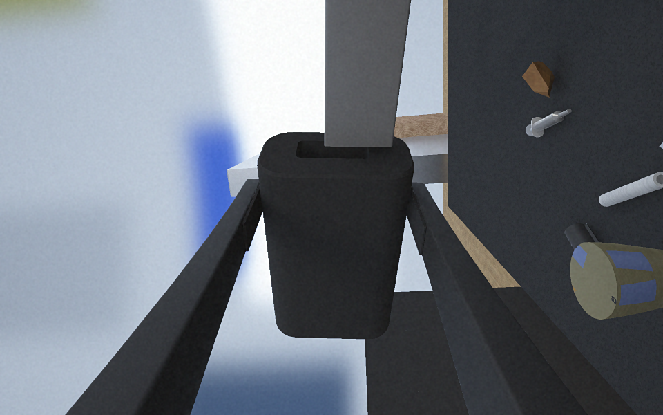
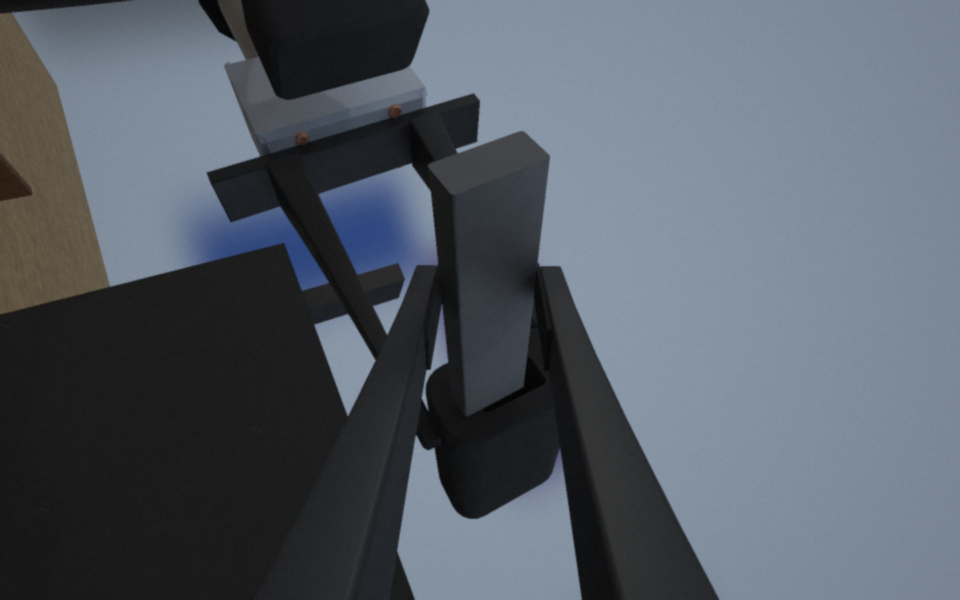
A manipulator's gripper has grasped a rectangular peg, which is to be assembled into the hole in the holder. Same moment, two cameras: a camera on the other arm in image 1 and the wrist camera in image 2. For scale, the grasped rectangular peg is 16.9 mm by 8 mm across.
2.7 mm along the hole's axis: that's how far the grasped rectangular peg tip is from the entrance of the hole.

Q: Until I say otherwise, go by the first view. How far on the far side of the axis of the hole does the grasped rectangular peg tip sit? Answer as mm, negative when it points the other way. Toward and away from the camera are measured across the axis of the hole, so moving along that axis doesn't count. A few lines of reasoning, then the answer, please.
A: The first view: leading end at [357, 139], hole at [332, 149]
The second view: leading end at [487, 389], hole at [507, 383]
Let g be the gap along the axis, d the offset away from the first view's camera, and s the offset to the right in the first view
s ≈ 6.2 mm
In the first view it looks 2.5 mm out along the axis: 0.89 g + 0.45 d - 0.02 s = 2.5
In the second view it looks -2.0 mm out along the axis: 0.49 g - 0.73 d - 0.48 s = -2.0
Solving: g = 2.7 mm, d = 0.5 mm
So: +0.5
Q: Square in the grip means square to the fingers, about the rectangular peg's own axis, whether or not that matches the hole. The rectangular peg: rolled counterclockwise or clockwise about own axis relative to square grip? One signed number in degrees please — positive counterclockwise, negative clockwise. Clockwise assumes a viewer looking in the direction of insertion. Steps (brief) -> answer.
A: Across its leading end, its midline runs from [324, 139] to [390, 140]
Square in the fingers, that would run from [328, 131] to [388, 147]
So it's rolled about 31° counterclockwise
So: +31
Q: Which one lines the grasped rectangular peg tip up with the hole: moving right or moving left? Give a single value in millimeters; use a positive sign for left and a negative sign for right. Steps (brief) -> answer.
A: Leading end at [357, 139], hole at [332, 149]
Gap along the axis ≈ 2.7 mm
Pushed straight in, it lands at [356, 149]
Its miss has a component of 24.1 px right
Scale that way ≈ 3.87 px/mm
Offset = 24.1 / 3.87 = 6.2 mm
So: +6.2
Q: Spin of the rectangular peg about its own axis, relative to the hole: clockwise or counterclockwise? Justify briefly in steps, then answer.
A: Across its leading end, its midline runs from [324, 139] to [390, 140]
Matched to the hole, that would run from [324, 138] to [390, 140]
So it's rolled about 2° counterclockwise
So: counterclockwise
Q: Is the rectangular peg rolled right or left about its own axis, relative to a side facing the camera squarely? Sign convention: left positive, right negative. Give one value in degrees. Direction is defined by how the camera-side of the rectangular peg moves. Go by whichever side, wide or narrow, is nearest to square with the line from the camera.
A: -5
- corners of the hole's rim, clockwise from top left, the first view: [298, 140], [367, 141], [369, 159], [294, 157]
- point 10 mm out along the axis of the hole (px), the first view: [333, 112]
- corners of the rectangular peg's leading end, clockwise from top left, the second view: [450, 392], [507, 362], [524, 386], [465, 417]
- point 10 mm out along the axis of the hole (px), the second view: [509, 362]
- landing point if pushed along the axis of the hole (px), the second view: [487, 394]
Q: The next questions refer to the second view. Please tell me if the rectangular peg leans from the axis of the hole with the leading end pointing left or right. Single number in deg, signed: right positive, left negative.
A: +1
